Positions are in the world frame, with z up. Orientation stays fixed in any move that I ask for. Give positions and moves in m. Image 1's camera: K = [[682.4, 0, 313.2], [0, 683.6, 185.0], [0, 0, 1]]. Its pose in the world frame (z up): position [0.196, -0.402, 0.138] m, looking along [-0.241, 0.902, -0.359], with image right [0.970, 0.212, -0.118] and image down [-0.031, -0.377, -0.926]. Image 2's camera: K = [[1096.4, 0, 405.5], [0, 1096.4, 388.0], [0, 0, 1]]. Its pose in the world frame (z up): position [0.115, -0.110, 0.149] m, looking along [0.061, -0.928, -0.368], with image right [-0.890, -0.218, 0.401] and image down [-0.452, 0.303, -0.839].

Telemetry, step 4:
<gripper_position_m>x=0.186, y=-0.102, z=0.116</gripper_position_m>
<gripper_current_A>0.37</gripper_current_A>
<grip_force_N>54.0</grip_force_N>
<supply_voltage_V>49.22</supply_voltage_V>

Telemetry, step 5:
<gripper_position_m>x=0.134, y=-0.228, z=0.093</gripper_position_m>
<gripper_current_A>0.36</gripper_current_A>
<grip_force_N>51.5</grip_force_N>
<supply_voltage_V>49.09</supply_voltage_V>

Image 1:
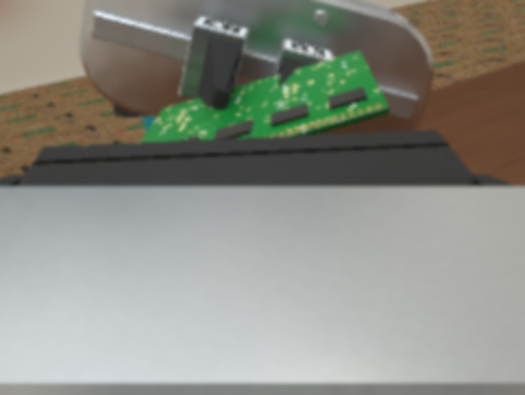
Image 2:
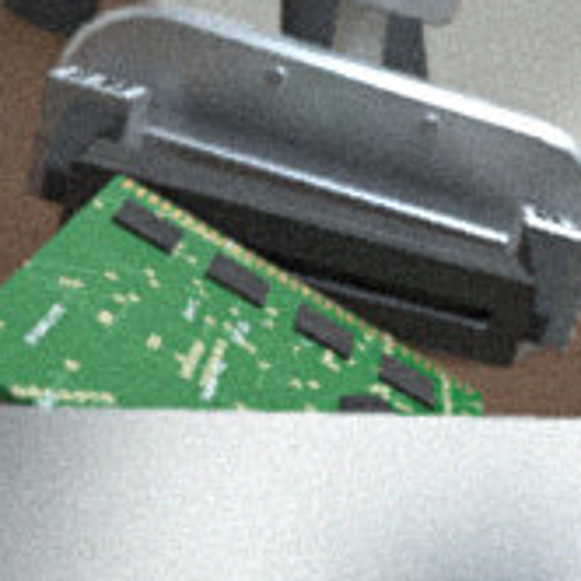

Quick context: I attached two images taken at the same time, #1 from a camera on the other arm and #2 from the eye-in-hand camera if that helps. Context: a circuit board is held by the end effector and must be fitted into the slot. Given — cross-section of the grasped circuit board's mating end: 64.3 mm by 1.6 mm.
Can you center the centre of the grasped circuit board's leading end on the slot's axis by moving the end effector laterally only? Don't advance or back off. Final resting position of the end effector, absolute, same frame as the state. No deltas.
x=0.134, y=-0.228, z=0.093
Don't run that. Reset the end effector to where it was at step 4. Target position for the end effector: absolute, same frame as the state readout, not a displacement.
x=0.186, y=-0.102, z=0.116
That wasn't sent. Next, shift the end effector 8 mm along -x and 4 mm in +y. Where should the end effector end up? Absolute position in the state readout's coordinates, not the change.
x=0.126, y=-0.224, z=0.093
